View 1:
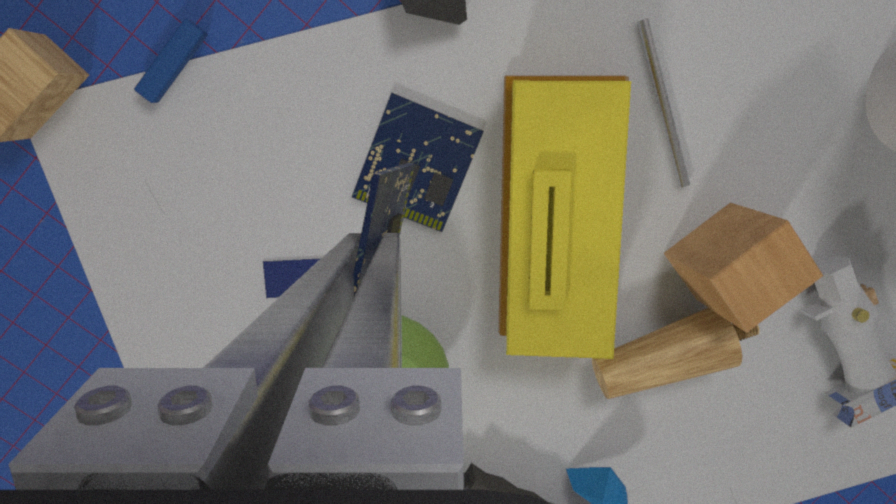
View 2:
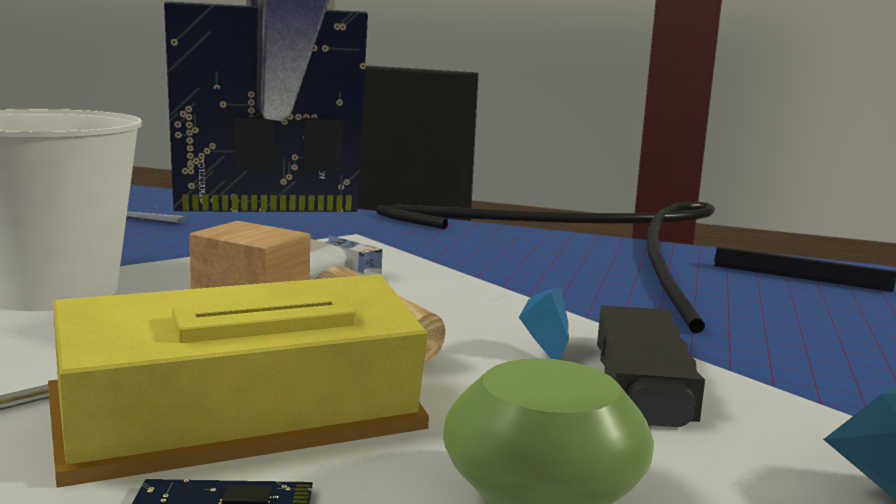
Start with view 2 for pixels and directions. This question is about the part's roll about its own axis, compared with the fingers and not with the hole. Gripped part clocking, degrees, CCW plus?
-12.6°
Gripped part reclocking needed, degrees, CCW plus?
+12.6°
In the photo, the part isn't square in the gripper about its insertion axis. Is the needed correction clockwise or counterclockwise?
Counterclockwise
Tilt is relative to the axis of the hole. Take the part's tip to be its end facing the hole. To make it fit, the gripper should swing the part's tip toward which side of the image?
Left
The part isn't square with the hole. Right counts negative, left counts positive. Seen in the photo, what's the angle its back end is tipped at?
1.9°
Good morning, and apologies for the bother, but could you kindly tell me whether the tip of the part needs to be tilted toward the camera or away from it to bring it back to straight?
Toward
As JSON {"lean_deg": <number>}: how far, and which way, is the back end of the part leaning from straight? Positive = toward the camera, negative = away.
{"lean_deg": 2.6}
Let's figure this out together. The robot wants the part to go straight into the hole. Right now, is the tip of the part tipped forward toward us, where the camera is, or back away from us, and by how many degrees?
Back away from us, 2.6 degrees.
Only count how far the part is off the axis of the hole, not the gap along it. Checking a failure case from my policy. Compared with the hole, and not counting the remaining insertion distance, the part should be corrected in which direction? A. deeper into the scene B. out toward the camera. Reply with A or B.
A
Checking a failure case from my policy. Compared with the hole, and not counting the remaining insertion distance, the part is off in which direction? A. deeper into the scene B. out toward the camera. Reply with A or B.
B
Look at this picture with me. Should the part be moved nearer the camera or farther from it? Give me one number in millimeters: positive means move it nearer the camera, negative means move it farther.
-47 mm
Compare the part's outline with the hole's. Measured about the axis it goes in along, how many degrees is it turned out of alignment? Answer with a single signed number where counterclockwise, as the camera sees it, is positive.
-12.0 degrees
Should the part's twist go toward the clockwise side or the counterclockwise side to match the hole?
counterclockwise
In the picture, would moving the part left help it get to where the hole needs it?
No
